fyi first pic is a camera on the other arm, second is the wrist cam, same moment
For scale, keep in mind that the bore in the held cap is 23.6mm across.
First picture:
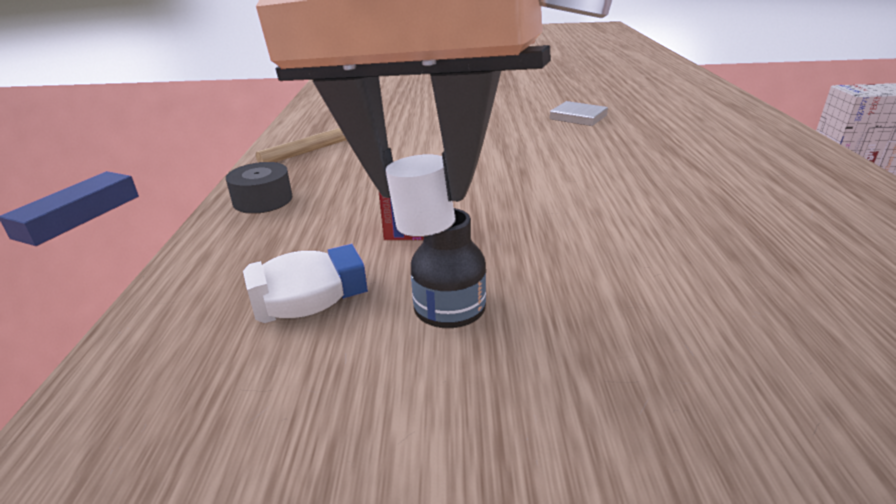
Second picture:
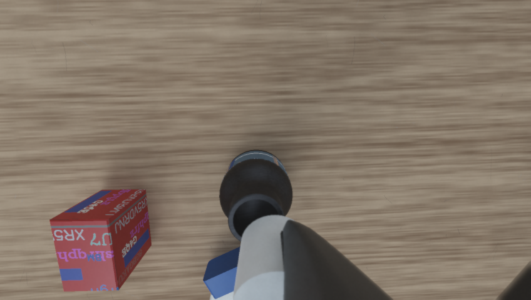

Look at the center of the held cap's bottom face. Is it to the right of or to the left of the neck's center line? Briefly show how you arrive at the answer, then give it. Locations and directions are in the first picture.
Leading end at [425, 222], neck at [446, 218]
Gap along the axis ≈ 1.7 mm
Pushed straight on, it lands at [425, 225]
Its miss has a component of 20.8 px to the left
Scale that way ≈ 2.2 px/mm
Offset = 20.8 / 2.2 = 9.5 mm
Answer: left
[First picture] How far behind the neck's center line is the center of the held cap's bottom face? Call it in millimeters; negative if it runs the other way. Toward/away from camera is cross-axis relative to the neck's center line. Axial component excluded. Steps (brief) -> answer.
The first picture: leading end at [425, 222], neck at [446, 218]
The second picture: leading end at [274, 243], neck at [256, 221]
Let g be the gap along the axis, d the offset away from the first picture's camera, and s the offset to the right in the first picture
s ≈ -9.5 mm
In the first picture it looks -1.6 mm out along the axis: 0.89 g + 0.47 d + 0.01 s = -1.6
In the second picture it looks 7.2 mm across the axis (right is positive): -1.0 d - 0.08 s = 7.2
Solving: g = 1.7 mm, d = -6.4 mm
Answer: -6.4
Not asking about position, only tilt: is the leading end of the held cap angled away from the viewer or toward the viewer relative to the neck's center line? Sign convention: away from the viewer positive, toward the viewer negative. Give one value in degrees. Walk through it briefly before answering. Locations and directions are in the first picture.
Leading end at [425, 222]
20 mm back along its center line: [419, 180]
If it were straight, that would be at [423, 181]
The difference has a component of 0.8 px away from the viewer
At about 0.95 px/mm, that's 0.8 / 0.95 = 0.8 mm
Its back end leans asin(0.8 / 20) = 2° that way, so its leading end points toward the viewer
Answer: -2
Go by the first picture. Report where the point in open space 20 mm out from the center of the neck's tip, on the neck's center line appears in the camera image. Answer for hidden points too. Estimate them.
[445, 177]
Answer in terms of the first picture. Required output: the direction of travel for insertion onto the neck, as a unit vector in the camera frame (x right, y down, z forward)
[0.03, 0.85, 0.52]
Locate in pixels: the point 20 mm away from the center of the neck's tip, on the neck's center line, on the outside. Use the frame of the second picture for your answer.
[256, 253]
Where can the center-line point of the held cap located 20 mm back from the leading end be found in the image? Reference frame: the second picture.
[276, 286]
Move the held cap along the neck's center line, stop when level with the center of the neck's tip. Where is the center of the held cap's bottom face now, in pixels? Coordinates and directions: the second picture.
[274, 241]
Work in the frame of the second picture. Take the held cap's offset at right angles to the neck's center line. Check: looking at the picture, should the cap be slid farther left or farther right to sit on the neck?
Farther left
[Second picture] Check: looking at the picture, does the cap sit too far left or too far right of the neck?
Too far right
